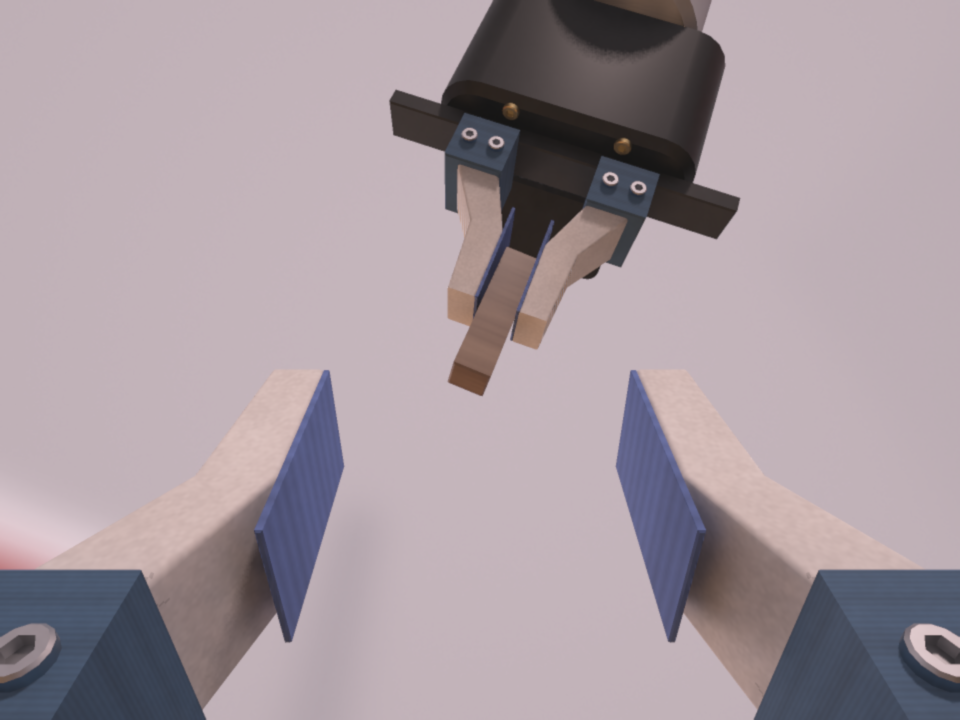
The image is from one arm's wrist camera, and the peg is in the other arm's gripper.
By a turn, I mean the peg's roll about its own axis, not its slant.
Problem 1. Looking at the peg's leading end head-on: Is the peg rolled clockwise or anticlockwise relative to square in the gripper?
Clockwise
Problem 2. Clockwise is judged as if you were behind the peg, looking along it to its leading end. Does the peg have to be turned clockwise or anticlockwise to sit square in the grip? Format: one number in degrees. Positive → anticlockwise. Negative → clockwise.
-4.9
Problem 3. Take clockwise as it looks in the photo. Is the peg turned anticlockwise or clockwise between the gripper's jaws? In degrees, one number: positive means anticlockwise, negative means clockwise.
-4.9
